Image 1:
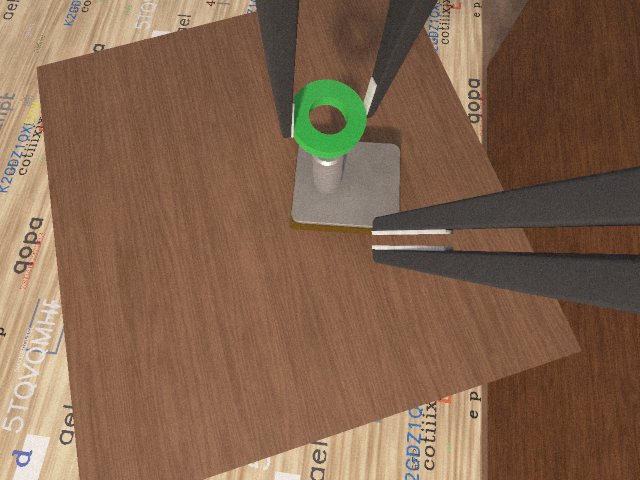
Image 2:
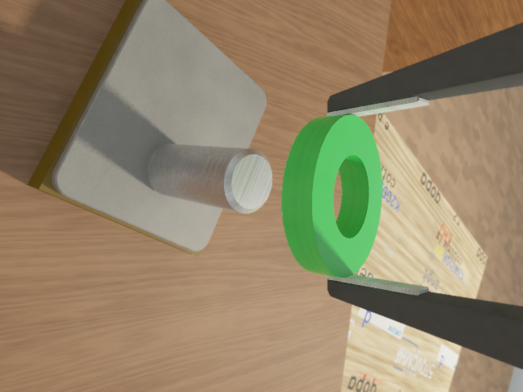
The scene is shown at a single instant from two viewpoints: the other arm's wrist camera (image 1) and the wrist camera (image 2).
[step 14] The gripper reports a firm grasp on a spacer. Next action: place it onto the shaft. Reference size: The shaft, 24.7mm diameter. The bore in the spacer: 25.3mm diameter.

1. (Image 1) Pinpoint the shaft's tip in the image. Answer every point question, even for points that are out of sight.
(328, 149)
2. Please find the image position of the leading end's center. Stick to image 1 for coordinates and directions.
(326, 122)
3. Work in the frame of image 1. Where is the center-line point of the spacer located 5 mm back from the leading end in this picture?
(327, 119)
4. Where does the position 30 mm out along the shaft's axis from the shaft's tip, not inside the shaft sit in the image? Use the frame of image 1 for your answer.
(328, 126)
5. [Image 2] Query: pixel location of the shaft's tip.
(252, 181)
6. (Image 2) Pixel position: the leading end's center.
(324, 195)
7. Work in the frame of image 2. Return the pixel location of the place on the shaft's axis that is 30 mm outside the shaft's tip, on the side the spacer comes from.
(315, 190)
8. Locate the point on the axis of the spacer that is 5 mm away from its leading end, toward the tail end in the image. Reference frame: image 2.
(338, 195)
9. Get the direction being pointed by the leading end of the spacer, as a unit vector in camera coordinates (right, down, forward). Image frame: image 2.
[-0.80, -0.05, 0.60]
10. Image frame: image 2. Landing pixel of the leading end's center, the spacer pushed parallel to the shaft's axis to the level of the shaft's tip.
(251, 184)
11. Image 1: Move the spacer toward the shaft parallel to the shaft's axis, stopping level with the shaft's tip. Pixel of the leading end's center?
(326, 149)
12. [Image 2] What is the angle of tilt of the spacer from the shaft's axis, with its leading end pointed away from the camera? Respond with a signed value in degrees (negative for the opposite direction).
-9
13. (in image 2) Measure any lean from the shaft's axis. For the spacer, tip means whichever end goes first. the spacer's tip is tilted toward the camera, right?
yes
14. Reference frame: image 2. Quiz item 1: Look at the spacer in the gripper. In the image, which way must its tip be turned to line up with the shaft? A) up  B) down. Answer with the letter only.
A
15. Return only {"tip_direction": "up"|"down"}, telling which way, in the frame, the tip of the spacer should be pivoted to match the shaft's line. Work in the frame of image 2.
{"tip_direction": "up"}
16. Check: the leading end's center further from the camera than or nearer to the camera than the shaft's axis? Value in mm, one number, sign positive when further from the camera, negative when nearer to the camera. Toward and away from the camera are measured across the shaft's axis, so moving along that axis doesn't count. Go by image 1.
0
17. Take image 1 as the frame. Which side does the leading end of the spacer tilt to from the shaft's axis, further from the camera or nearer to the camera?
further
